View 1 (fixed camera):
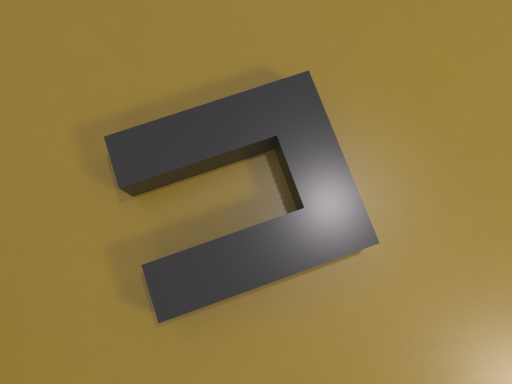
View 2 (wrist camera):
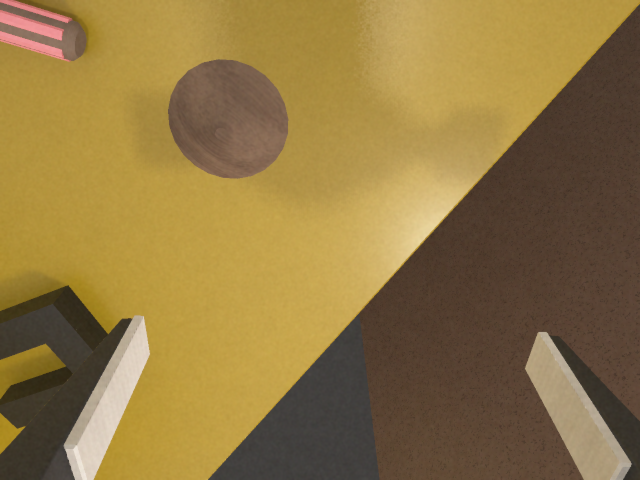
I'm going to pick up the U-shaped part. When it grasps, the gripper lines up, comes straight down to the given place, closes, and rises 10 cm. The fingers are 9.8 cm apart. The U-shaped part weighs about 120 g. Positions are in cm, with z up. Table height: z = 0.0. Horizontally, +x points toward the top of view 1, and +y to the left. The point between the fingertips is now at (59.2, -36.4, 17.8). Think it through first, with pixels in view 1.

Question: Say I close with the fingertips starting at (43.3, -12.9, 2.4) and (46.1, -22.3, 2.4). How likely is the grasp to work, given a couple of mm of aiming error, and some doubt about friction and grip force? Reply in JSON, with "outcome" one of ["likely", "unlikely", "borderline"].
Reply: Open fingertips: (200, 198) and (406, 139)
Their height above the table: 2.4 cm
Way in: clear.
Between the pads: nothing. They close 0.2 cm short of it.
Answer: {"outcome": "unlikely"}
